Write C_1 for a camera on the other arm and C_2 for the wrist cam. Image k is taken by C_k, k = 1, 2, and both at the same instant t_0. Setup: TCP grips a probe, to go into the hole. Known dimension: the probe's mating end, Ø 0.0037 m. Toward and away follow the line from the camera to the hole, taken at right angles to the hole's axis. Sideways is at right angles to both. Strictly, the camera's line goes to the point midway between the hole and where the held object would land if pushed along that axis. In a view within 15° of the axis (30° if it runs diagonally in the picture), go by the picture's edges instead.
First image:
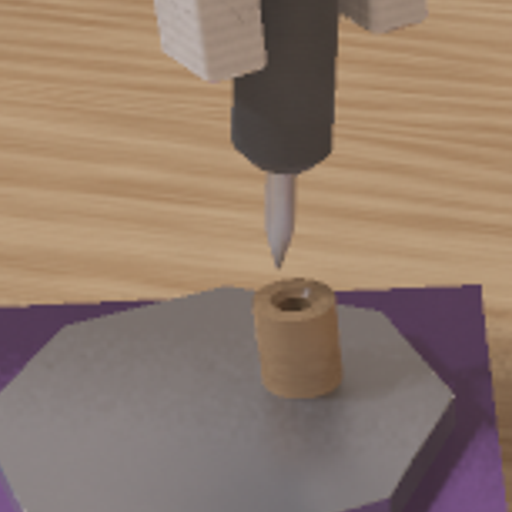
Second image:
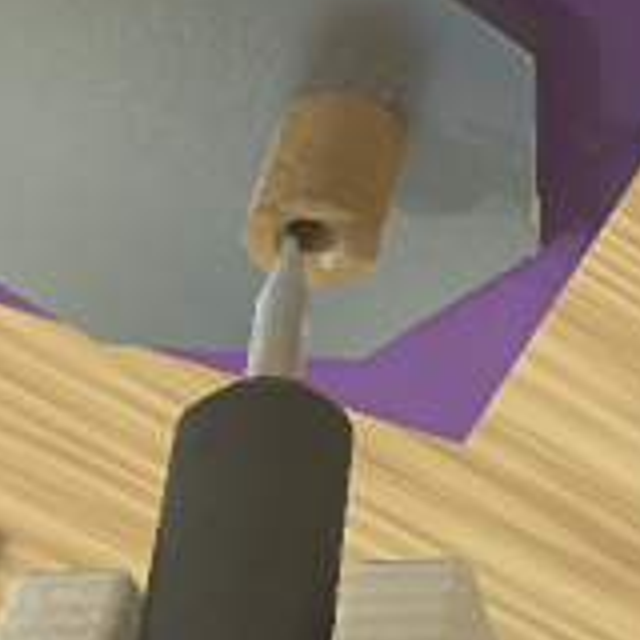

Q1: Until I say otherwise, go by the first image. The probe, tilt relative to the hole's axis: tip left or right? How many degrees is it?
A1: Left, 7.8°

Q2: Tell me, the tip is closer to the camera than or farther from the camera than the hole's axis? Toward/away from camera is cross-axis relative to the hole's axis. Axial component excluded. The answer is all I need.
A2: Farther
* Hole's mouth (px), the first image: (293, 299)
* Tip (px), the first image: (278, 269)
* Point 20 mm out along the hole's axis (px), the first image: (275, 143)
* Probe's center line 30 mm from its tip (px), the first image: (285, 25)
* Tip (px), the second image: (292, 238)
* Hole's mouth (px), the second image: (309, 244)
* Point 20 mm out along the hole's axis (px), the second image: (237, 477)
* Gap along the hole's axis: 2 mm
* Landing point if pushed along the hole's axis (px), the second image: (301, 212)
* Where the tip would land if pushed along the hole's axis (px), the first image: (280, 287)

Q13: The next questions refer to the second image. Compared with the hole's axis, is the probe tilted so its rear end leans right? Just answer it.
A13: Yes

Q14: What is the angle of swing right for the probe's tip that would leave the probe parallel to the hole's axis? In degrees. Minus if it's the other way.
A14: 7.8

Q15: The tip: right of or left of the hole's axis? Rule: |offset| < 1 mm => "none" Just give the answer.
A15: Left
